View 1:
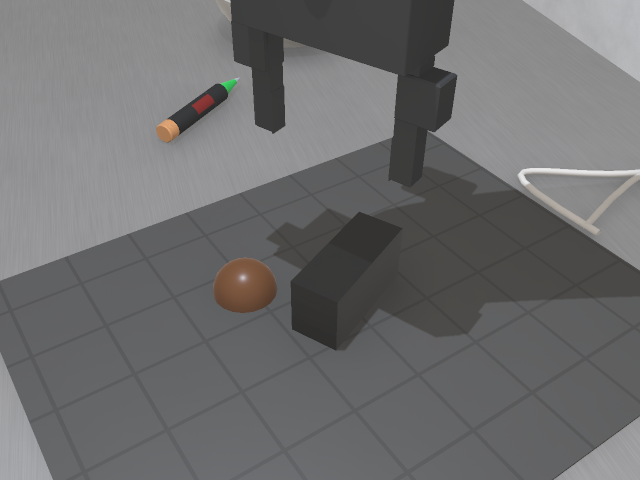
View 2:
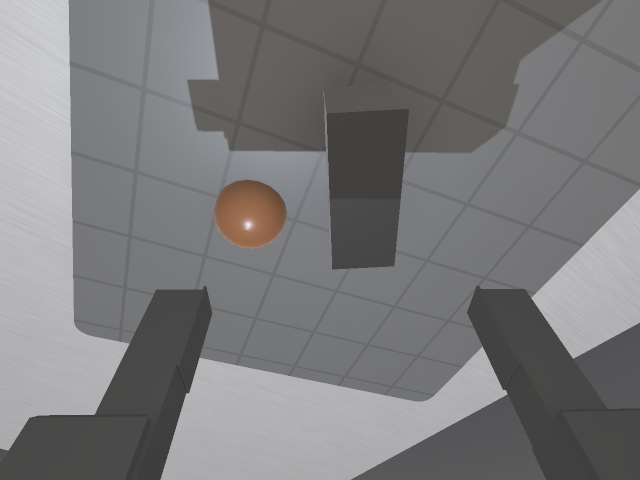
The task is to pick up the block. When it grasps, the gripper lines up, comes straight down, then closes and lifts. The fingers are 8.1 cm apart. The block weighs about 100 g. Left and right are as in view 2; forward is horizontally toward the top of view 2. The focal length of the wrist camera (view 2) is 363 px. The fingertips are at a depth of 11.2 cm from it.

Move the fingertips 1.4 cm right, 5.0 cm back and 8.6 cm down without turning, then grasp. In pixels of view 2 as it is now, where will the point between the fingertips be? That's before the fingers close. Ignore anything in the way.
(353, 254)

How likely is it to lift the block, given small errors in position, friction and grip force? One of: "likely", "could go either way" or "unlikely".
could go either way

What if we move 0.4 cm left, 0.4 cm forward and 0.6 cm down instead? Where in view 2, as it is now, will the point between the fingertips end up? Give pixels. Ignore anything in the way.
(328, 275)

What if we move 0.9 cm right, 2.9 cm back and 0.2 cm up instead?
(363, 363)

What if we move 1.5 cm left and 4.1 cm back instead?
(296, 378)

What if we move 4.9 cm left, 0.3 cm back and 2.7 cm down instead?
(204, 256)

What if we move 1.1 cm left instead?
(306, 300)

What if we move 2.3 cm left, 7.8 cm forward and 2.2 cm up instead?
(204, 1)

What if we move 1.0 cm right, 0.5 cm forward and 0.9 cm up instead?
(380, 307)

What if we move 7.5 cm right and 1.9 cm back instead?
(557, 335)
